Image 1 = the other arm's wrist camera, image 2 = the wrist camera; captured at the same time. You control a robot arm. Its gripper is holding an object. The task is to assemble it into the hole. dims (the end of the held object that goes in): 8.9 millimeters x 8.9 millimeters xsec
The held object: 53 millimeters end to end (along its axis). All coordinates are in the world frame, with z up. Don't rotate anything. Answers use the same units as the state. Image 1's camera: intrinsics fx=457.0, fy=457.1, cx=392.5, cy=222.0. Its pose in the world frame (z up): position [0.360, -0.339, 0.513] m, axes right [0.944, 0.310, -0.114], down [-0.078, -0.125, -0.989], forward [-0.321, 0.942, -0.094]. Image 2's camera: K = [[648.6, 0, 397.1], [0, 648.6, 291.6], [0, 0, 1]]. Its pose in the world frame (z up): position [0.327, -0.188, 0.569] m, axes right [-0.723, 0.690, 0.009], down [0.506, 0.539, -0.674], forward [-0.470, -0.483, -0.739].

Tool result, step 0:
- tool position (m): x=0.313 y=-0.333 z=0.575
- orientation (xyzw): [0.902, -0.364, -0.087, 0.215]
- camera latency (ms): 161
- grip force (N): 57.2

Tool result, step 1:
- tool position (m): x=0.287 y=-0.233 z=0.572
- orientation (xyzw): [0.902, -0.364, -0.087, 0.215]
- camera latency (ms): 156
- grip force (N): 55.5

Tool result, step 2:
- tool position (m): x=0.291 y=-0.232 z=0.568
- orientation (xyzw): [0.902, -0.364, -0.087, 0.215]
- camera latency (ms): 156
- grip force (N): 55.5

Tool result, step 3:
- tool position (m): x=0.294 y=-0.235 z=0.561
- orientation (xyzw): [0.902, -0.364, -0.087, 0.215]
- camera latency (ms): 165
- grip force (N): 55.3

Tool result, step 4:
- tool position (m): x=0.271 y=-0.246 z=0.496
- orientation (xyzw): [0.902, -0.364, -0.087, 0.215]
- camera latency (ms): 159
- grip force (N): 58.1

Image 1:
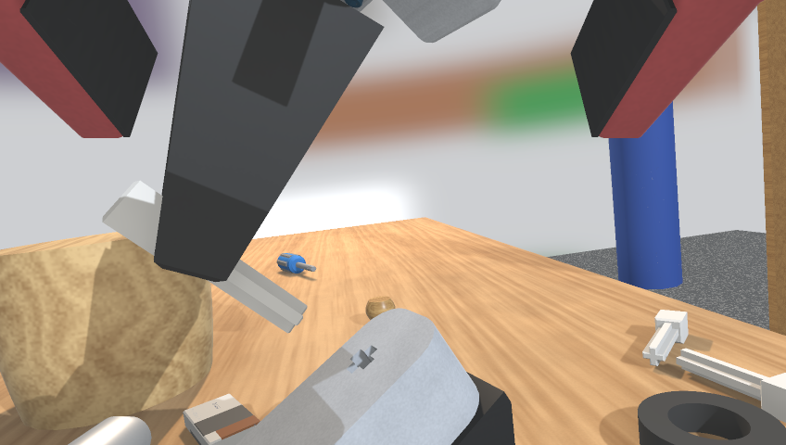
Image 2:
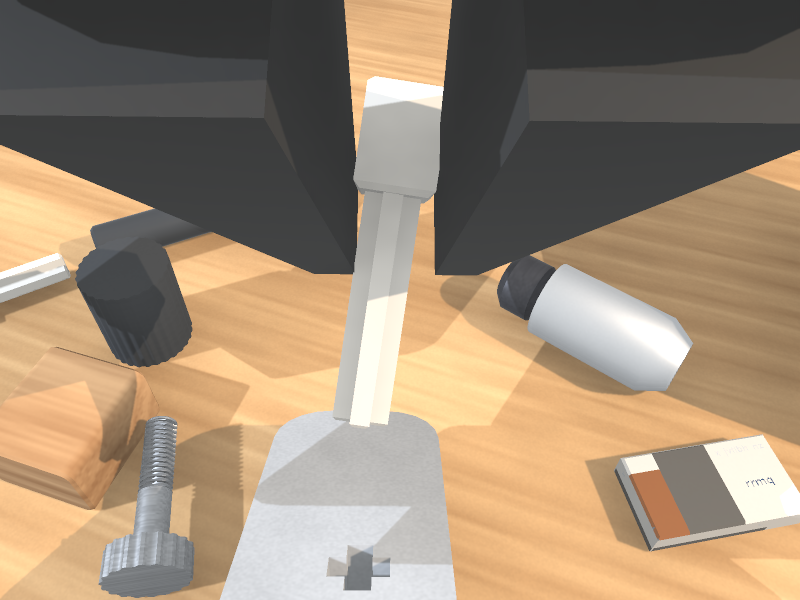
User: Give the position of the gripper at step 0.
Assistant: x=0.313 y=-0.333 z=0.575
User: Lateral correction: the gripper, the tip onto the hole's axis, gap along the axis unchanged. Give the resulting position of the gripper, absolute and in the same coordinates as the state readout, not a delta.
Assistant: x=0.275 y=-0.241 z=0.499
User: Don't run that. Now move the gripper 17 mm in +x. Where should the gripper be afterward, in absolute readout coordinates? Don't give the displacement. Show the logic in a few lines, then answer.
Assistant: Now at x=0.271 y=-0.246 z=0.496
Move by x=0.017 y=0.000 z=0.000
x: 0.271 + 0.017 = 0.288
y: -0.246 + 0.000 = -0.246
z: 0.496 + 0.000 = 0.496
So: x=0.288 y=-0.246 z=0.496
